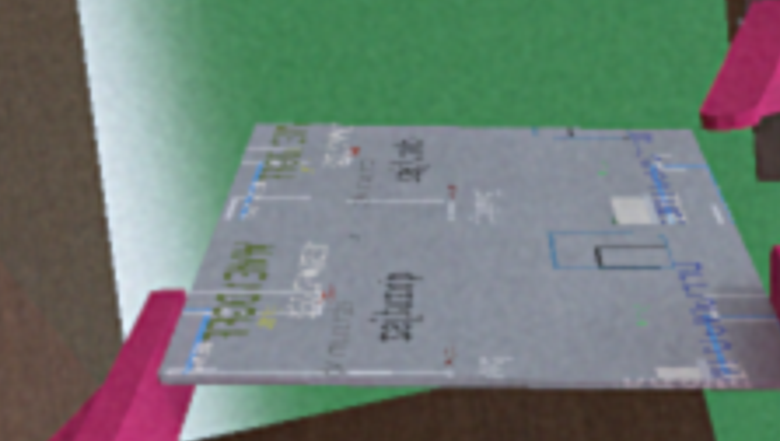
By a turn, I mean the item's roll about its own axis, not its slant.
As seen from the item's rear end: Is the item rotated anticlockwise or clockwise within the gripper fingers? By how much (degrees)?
5° clockwise

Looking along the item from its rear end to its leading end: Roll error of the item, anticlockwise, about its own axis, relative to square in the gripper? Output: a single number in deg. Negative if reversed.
-5

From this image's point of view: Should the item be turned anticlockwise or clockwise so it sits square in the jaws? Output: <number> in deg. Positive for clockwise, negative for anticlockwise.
-5

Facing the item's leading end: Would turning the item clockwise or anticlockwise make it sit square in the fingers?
Clockwise
